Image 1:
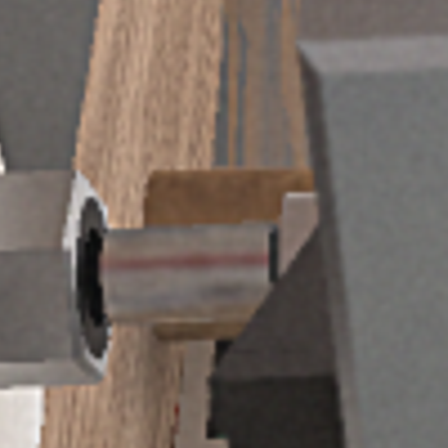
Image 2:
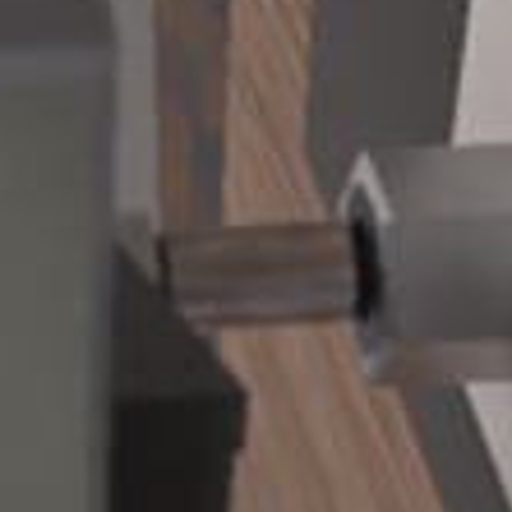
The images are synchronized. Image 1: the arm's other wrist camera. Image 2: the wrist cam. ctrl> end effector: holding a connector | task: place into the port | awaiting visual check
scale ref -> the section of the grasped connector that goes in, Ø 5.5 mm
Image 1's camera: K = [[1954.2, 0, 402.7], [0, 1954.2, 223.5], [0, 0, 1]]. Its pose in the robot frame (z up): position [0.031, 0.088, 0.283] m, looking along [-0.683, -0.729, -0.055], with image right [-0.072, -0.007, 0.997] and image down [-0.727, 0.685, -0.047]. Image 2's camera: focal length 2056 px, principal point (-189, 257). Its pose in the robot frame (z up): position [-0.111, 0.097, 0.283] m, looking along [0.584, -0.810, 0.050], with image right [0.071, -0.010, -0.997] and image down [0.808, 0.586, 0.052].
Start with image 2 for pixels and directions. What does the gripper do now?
It's lined up and straight, so guide it straight in.

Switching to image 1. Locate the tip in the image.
(97, 277)

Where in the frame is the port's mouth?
(94, 278)

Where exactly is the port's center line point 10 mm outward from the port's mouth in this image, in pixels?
(269, 269)

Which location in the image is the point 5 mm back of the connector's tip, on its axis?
(184, 274)

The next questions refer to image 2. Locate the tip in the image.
(358, 270)

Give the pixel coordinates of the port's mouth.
(361, 270)

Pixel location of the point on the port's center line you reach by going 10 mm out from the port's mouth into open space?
(171, 279)

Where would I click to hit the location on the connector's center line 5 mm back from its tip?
(263, 275)

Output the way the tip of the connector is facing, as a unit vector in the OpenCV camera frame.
[1.00, -0.06, -0.05]

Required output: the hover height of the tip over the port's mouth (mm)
0.2

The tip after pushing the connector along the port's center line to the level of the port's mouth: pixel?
(361, 270)

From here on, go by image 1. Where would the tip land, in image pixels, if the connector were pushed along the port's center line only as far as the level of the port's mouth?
(94, 277)
